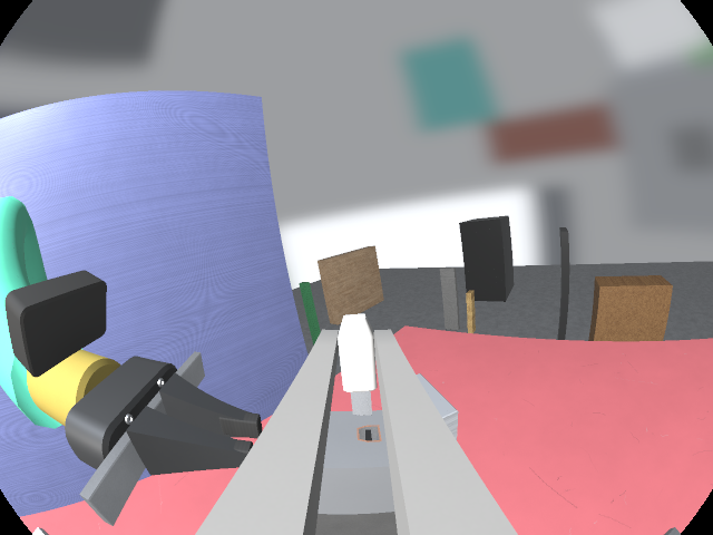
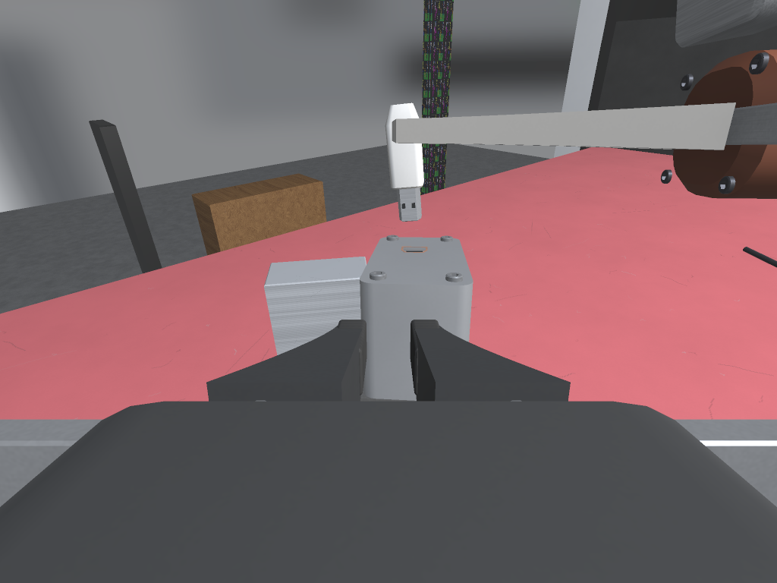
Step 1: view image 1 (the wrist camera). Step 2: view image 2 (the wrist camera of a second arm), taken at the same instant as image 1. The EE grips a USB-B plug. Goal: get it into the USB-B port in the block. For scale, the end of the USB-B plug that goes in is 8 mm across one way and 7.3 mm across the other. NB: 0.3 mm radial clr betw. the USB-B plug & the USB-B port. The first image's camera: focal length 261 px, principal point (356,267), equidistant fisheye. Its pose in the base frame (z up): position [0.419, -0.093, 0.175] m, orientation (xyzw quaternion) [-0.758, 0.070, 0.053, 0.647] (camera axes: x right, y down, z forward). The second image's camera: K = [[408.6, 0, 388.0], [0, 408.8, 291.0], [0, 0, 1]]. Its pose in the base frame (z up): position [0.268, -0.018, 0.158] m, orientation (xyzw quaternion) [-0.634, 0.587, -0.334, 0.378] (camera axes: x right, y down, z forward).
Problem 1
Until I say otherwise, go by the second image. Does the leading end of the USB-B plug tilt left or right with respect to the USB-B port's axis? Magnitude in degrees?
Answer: right, 5 deg
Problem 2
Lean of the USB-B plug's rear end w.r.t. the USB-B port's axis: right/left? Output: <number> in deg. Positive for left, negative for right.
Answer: 5
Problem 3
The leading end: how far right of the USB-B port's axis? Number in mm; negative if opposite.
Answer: -1.6
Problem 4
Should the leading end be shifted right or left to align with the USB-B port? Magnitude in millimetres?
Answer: right, 1.6 mm
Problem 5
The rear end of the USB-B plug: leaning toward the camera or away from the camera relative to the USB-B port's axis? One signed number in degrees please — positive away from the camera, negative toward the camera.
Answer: -4
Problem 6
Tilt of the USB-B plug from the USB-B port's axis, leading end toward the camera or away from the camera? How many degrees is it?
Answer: away, 4 deg
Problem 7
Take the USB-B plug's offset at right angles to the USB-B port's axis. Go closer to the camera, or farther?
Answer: Farther.
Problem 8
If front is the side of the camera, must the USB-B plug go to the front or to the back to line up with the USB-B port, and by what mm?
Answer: To the back, 2.6 mm.
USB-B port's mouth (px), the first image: (368,433)
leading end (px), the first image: (362,410)
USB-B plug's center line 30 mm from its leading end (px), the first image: (356,340)
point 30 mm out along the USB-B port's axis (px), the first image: (370,375)
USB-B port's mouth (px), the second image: (414,249)
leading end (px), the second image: (410,219)
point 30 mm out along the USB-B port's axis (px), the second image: (415,168)
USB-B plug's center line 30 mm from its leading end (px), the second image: (403,132)
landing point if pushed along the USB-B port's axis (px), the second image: (410,251)
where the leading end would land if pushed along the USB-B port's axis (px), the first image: (362,431)
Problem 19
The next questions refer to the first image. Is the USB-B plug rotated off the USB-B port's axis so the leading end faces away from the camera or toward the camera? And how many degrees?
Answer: toward, 5 deg
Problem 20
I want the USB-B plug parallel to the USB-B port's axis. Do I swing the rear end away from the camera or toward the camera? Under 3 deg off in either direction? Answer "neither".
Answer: toward
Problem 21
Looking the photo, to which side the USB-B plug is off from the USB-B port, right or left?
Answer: Left
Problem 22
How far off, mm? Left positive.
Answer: 2.8 mm
